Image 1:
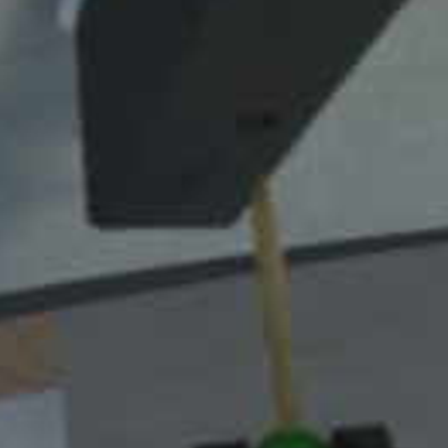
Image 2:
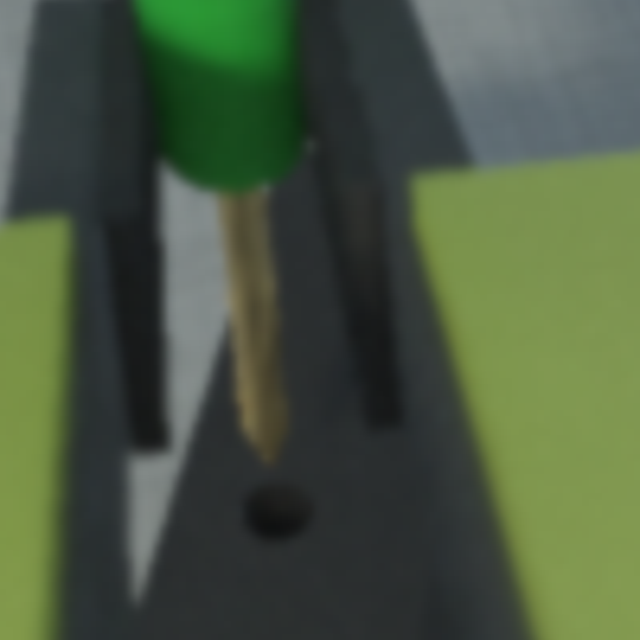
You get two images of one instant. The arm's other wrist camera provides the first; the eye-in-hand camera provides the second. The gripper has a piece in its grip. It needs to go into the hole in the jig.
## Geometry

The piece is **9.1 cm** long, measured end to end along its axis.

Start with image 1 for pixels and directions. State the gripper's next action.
It's lined up and straight, so push it straight in.
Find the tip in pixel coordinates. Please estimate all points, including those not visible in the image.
(259, 171)
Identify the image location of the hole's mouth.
(254, 123)
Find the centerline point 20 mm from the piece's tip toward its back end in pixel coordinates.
(276, 326)
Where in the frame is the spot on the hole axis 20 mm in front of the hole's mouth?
(270, 273)
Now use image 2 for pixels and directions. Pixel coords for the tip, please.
(271, 465)
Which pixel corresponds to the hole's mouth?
(277, 511)
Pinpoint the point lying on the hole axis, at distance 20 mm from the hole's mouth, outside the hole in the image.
(257, 346)
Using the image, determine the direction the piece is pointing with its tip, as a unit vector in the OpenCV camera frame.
[0.05, 0.65, 0.76]
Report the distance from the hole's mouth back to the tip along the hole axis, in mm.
7 mm
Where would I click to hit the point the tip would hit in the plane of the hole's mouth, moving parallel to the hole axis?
(277, 519)
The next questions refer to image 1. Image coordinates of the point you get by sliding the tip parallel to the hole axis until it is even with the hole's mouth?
(254, 120)
